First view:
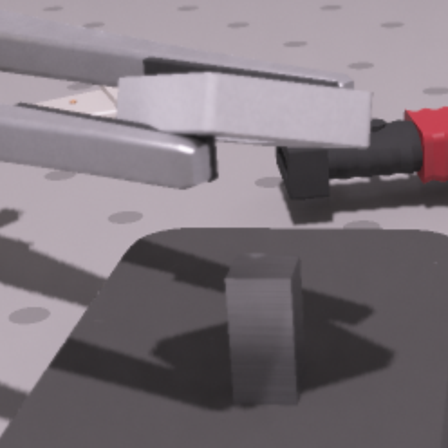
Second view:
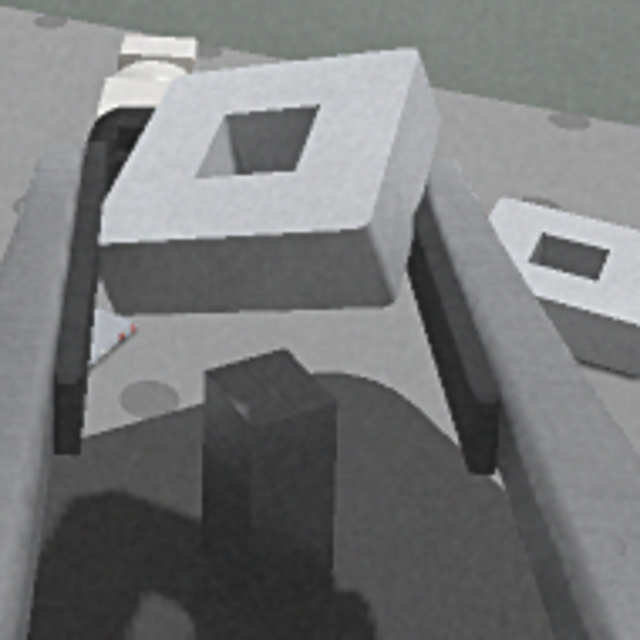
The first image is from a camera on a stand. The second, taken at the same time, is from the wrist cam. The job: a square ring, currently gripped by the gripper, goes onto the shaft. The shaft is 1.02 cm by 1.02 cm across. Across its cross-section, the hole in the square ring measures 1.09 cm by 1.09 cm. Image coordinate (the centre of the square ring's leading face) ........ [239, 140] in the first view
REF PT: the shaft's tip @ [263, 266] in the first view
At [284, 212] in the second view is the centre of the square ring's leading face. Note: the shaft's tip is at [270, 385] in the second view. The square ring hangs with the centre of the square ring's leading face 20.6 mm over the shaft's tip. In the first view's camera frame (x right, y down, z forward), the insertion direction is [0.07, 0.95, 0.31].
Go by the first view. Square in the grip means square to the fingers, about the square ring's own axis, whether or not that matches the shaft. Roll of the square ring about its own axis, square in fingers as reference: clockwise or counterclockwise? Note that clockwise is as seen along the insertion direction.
Clockwise
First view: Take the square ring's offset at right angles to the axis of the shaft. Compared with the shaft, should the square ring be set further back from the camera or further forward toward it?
Further forward
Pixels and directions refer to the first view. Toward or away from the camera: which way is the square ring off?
Away from the camera
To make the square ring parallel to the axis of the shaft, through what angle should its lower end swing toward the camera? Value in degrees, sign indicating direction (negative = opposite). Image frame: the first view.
-19
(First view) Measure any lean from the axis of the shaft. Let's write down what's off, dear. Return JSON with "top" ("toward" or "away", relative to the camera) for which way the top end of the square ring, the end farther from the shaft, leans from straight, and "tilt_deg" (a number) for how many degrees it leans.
{"top": "away", "tilt_deg": 19}
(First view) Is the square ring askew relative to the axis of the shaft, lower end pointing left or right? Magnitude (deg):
Left, 8 degrees
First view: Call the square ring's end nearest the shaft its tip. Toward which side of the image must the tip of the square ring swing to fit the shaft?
Right
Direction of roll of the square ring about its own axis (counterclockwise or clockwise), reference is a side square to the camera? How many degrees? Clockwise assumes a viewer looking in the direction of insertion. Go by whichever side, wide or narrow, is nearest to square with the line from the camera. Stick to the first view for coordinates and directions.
Counterclockwise, 32 degrees
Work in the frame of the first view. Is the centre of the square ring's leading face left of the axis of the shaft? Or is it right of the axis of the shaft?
Left
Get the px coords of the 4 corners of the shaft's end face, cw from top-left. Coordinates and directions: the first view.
[237, 253], [300, 254], [290, 279], [225, 278]
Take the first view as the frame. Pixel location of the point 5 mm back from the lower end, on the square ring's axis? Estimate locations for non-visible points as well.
[241, 107]
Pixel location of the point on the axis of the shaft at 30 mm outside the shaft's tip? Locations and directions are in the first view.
[251, 81]
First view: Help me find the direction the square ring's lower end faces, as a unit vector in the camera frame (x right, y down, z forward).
[-0.08, 1.00, -0.02]
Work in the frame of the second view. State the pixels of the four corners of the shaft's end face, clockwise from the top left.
[204, 370], [285, 347], [337, 401], [252, 427]
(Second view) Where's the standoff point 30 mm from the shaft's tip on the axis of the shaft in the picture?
[276, 113]
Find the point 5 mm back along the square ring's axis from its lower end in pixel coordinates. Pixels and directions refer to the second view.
[269, 170]
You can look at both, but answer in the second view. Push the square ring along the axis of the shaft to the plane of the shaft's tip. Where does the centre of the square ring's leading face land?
[279, 401]
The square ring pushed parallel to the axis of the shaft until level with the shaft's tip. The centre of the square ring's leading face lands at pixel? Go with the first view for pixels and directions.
[247, 265]
